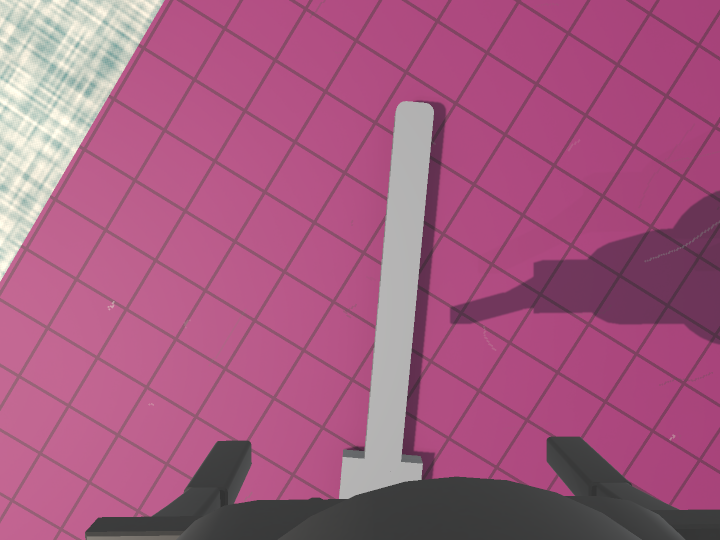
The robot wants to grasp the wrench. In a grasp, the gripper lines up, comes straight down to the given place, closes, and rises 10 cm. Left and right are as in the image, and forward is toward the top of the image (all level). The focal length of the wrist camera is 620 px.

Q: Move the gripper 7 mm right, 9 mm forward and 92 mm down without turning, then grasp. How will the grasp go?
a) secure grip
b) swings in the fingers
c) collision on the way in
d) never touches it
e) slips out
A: d
